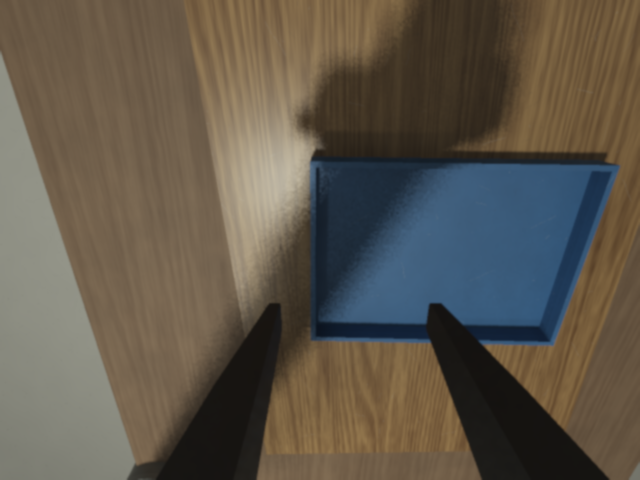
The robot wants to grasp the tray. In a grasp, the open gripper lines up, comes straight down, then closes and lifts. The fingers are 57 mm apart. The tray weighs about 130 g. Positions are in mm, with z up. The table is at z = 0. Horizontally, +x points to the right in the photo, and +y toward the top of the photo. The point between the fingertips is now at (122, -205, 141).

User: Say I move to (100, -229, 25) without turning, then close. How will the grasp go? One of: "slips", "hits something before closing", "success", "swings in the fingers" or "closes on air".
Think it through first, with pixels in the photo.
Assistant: Open fingertips: (274, 246) and (351, 246)
Their height above the table: 25 mm
Way in: clear.
Between the pads: nothing. They close 4 mm short of it.
Answer: closes on air

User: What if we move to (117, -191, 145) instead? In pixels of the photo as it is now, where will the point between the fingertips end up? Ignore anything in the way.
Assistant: (342, 292)

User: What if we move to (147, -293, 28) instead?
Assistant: (371, 320)

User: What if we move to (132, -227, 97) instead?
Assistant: (365, 300)

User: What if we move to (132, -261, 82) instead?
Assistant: (360, 333)

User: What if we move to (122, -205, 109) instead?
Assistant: (349, 274)

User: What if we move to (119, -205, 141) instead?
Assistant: (347, 315)

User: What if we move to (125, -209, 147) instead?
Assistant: (364, 335)
